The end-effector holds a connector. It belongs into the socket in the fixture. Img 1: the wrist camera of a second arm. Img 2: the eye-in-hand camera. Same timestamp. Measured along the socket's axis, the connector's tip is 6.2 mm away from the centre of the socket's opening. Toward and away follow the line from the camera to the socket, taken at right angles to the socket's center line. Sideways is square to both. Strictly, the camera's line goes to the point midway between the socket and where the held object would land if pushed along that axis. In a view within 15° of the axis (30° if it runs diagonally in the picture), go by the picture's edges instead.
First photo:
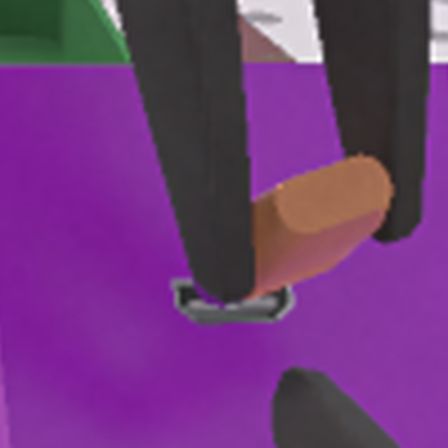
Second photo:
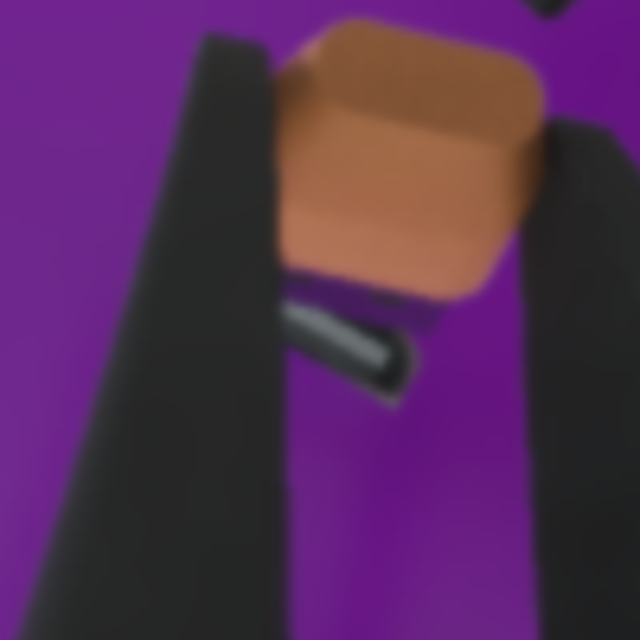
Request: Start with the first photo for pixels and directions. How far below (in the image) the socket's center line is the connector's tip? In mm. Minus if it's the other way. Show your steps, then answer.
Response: Tip at (248, 280), socket at (234, 300)
Gap along the axis ≈ 6.2 mm
Pushed straight in, it lands at (234, 300)
Its miss has a component of 0.0 px toward the bottom of the picture
Scale that way ≈ 7.24 px/mm
Offset = 0.0 / 7.24 = 0.0 mm
Final answer: 0.0

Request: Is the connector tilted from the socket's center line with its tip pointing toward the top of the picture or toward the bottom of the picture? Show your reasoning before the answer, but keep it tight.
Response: Tip at (248, 280)
20 mm back along its center line: (306, 221)
If it were straight, that would be at (299, 207)
The difference has a component of 13.2 px toward the bottom of the picture
At about 8.03 px/mm, that's 13.2 / 8.03 = 1.6 mm
Its back end leans asin(1.6 / 20) = 5° that way, so its tip points toward the top of the picture
Final answer: up

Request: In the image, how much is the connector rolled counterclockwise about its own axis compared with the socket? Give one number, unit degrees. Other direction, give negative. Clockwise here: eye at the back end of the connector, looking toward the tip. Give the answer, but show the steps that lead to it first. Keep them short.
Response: Across its tip, its midline runs from (241, 264) to (256, 297)
Matched to the socket, that would run from (246, 263) to (251, 298)
So it's rolled about 18° counterclockwise
Final answer: 18

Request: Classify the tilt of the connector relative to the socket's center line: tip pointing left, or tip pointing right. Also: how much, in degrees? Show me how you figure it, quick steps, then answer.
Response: Tip at (248, 280)
20 mm back along its center line: (306, 221)
If it were straight, that would be at (299, 207)
The difference has a component of 6.5 px right
At about 8.63 px/mm, that's 6.5 / 8.63 = 0.8 mm
Its back end leans asin(0.8 / 20) = 2° that way, so its tip points left
Final answer: 2° left
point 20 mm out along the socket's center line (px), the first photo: (282, 232)
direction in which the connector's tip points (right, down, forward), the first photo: [-0.22, 0.32, 0.92]
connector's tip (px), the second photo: (333, 285)
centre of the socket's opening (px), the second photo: (317, 315)
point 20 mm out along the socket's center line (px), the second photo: (374, 210)
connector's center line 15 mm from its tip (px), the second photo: (381, 184)
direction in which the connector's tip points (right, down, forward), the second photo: [-0.24, 0.49, 0.84]
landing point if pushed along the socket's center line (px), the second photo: (317, 315)

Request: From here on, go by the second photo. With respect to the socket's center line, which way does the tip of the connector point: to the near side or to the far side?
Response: near side

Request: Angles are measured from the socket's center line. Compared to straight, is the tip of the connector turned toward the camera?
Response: Yes

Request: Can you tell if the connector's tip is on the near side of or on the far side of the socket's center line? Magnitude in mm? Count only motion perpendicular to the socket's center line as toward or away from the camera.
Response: 0.0 mm
